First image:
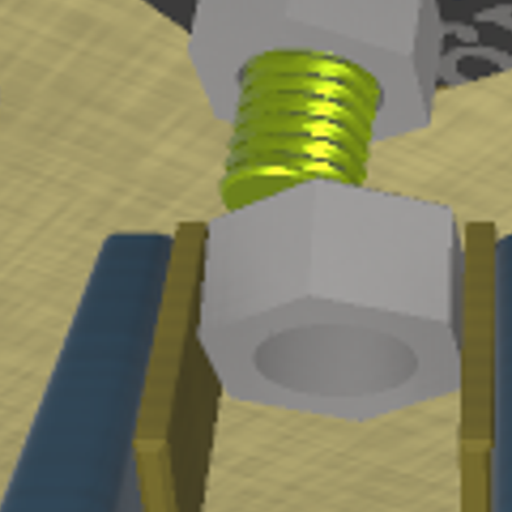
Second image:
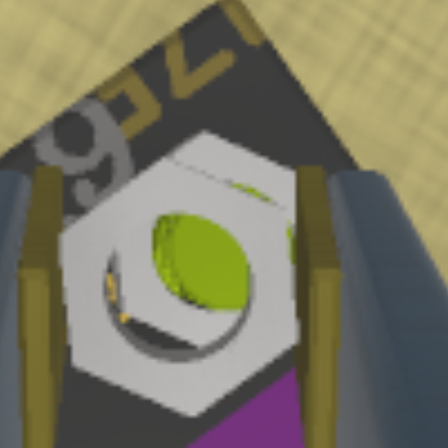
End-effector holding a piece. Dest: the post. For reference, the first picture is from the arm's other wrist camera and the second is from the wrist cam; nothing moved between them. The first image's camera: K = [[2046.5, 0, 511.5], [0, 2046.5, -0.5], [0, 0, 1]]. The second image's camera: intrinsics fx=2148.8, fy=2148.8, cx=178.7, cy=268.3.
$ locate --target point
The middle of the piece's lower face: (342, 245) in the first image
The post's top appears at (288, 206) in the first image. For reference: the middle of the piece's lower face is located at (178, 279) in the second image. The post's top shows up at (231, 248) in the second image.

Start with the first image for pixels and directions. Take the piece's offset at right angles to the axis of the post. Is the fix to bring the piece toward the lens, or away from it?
Away from the lens, 2.9 mm.
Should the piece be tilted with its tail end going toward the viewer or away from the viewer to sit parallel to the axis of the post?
away
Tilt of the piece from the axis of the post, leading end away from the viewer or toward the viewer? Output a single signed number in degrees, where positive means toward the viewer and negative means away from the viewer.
-3
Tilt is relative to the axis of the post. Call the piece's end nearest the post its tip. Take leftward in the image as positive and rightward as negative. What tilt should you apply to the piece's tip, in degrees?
-5°
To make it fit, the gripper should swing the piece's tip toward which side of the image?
Right
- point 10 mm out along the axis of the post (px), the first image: (264, 340)
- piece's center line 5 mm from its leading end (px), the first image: (338, 312)
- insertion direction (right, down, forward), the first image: [0.10, -0.82, 0.56]
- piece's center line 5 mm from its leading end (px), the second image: (178, 284)
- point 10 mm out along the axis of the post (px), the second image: (249, 251)
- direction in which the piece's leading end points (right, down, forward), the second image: [0.00, -0.06, 1.00]
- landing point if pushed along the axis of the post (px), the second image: (173, 278)
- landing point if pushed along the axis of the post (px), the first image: (350, 197)
